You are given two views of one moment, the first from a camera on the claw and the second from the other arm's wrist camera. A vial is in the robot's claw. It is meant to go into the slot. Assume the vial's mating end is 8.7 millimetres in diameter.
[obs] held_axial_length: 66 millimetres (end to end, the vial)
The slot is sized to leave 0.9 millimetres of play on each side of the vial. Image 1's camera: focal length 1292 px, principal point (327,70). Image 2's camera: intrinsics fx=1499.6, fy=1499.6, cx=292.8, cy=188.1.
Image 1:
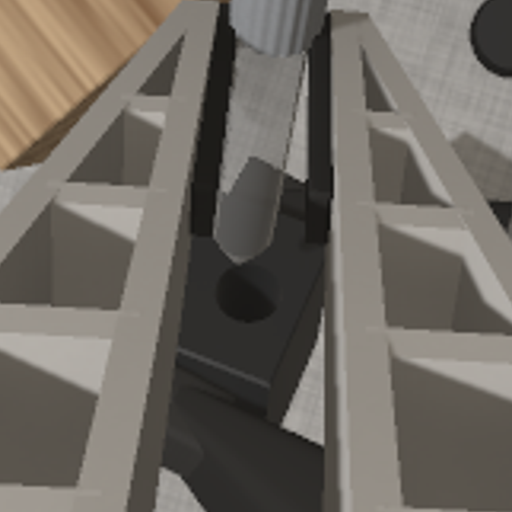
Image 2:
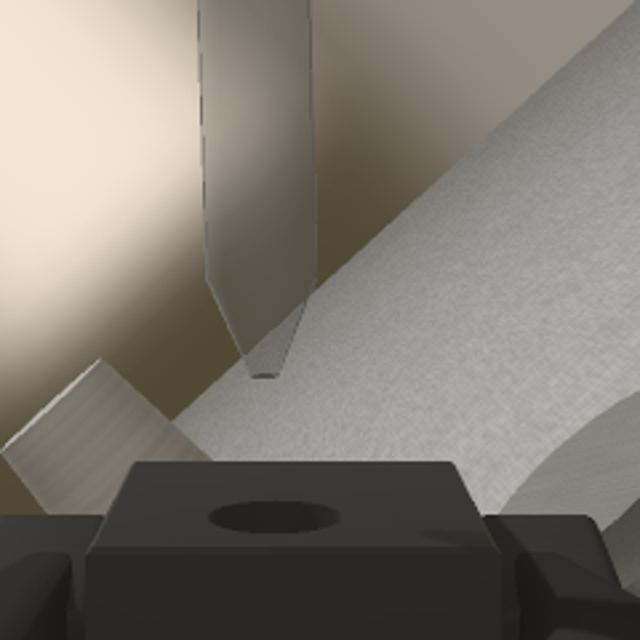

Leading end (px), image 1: (238,257)
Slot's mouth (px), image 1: (248,292)
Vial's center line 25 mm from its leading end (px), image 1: (253,166)
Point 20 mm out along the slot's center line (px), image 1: (255,222)
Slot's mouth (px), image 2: (275,516)
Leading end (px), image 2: (264,376)
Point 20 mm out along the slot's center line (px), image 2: (274,256)
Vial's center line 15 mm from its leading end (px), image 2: (259,183)
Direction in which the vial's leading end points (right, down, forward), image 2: [0.03, 1.00, 0.07]
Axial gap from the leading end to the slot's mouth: 0.011 m
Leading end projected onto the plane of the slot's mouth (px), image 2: (264,510)
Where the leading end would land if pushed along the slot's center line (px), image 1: (235,292)
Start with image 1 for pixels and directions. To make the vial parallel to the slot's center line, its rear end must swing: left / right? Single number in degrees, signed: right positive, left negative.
-2
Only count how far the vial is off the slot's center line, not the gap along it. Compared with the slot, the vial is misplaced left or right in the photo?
Left
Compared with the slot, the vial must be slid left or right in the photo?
Right
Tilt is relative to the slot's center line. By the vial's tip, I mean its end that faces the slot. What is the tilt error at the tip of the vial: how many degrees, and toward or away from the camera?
2° away from the camera
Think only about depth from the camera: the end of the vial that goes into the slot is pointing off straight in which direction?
Away from the camera
